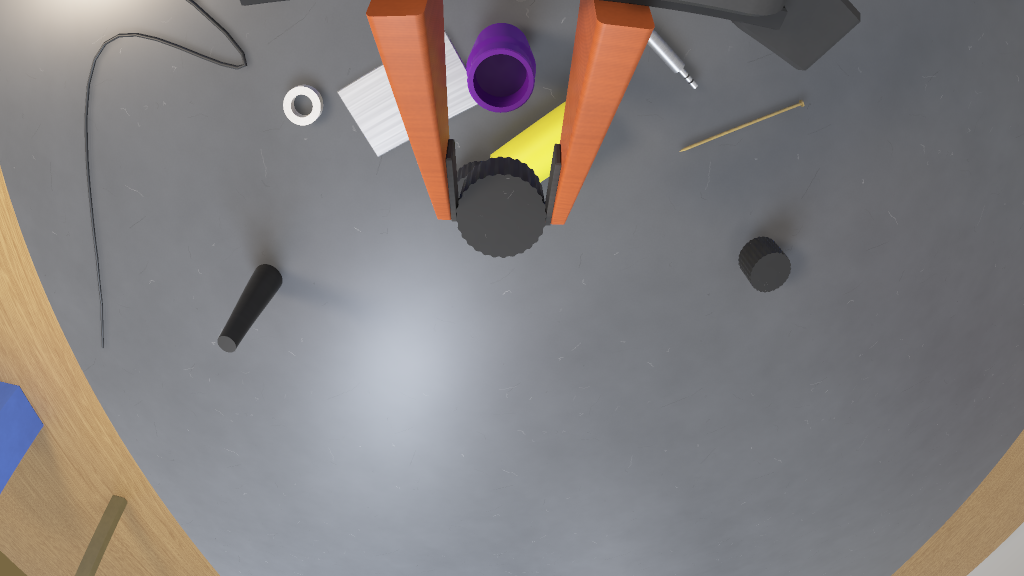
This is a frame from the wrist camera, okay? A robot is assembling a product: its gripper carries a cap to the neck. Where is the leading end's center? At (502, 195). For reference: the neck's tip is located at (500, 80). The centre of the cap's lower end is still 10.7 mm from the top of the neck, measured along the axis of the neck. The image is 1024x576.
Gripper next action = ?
Tilt the cap's tail end 3.8° away from the camera, pivoting on its leading end. Shift the cap 0.7 mm left and 38.6 mm towards the camera. Then slide it straight on.
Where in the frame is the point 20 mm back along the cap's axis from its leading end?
(501, 216)
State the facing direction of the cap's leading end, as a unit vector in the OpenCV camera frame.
[0.00, -0.50, 0.87]
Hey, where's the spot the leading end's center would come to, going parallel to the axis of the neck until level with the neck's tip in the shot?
(502, 184)
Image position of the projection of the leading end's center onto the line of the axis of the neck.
(500, 87)
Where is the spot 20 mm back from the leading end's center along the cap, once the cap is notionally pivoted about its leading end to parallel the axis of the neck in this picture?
(502, 220)
